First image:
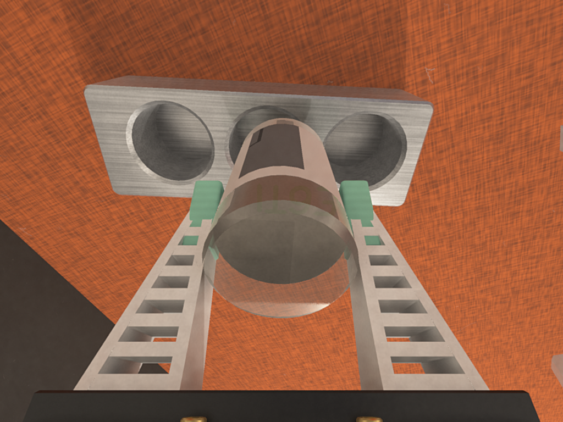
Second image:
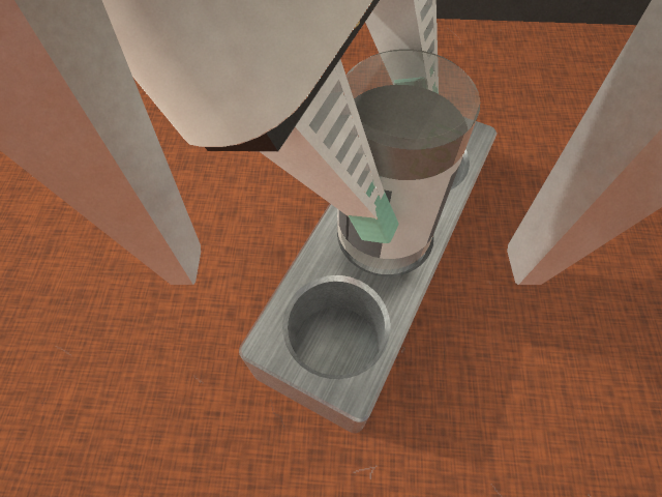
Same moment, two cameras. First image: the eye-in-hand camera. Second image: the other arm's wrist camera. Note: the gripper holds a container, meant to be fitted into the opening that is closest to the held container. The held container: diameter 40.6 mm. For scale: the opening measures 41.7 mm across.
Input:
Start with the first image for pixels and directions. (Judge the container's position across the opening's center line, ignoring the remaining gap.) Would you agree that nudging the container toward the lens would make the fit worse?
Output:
Yes
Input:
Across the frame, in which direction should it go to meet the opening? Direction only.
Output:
left
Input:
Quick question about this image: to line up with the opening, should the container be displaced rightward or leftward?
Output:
It should be displaced leftward.
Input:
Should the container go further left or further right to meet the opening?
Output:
left
